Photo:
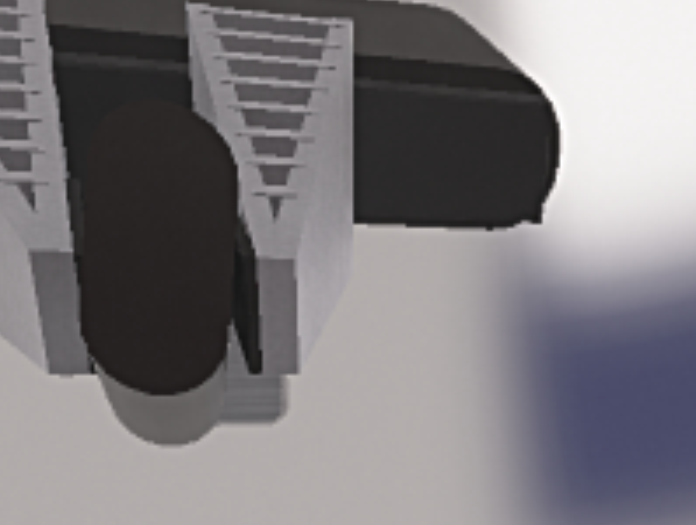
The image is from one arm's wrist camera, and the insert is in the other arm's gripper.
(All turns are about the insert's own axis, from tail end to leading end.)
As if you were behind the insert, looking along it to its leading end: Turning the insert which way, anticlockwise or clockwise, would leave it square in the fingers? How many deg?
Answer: clockwise, 11°
